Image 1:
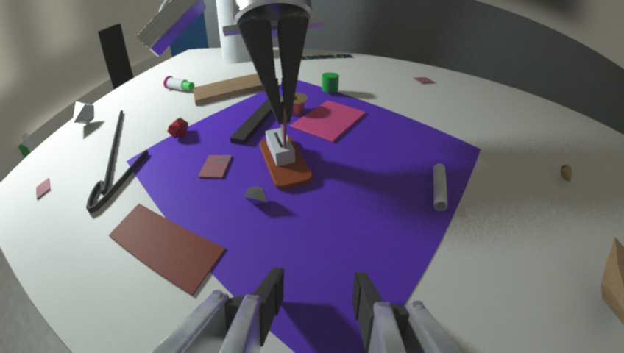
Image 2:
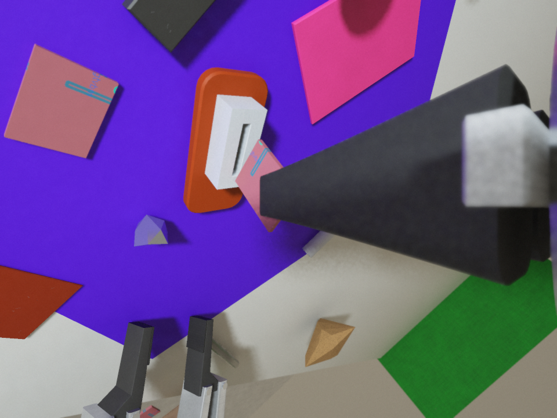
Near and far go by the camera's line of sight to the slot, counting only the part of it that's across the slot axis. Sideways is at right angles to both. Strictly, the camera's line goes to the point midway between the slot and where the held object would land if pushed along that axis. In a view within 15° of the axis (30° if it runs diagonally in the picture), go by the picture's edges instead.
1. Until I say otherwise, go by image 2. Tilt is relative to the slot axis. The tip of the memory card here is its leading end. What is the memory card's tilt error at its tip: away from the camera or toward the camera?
The tip is off by 8° toward the camera.
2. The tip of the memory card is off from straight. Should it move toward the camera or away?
away
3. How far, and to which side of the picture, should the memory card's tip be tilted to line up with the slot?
6° to the left
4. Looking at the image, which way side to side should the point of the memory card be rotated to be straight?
Left
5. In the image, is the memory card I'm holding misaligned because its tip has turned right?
Yes
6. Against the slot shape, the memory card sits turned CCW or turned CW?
CW
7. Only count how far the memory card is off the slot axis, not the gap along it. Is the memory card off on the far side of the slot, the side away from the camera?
Yes
